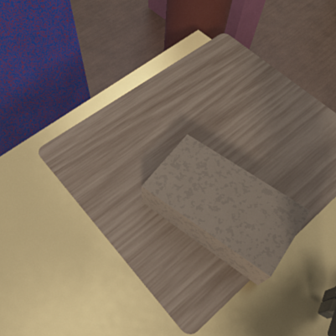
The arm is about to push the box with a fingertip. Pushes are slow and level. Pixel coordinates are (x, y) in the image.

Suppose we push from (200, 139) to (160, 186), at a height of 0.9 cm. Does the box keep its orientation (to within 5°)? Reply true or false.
false
